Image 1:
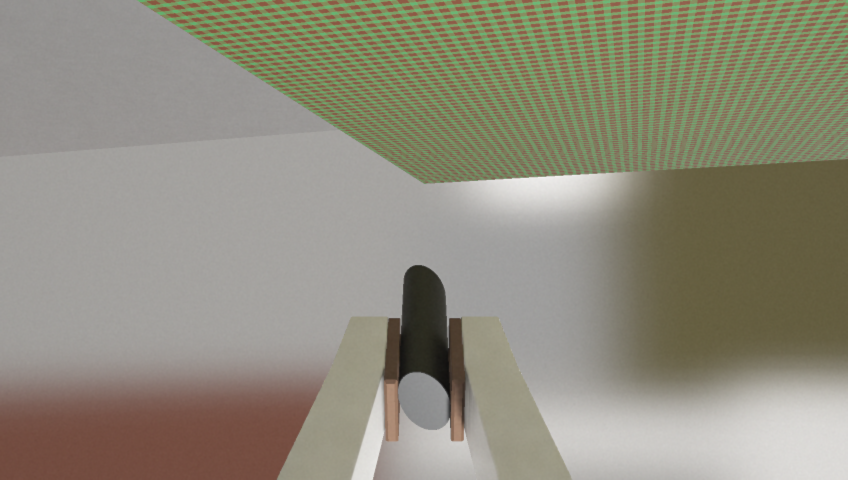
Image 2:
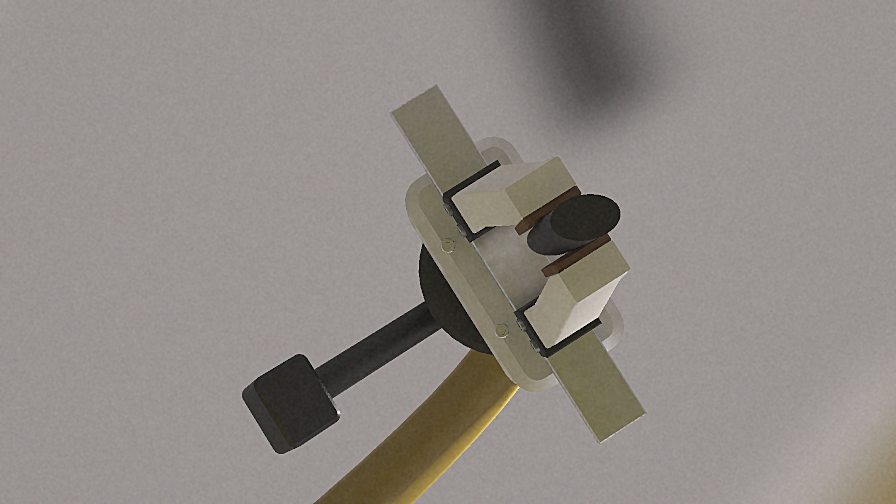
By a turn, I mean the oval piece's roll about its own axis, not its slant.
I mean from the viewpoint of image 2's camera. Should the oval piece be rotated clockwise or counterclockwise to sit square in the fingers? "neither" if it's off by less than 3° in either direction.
counterclockwise
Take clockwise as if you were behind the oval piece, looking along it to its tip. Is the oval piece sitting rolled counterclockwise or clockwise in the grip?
counterclockwise
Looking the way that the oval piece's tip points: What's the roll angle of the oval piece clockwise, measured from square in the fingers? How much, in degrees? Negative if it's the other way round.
-22
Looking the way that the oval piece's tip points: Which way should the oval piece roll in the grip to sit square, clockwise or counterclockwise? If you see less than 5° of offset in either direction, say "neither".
clockwise
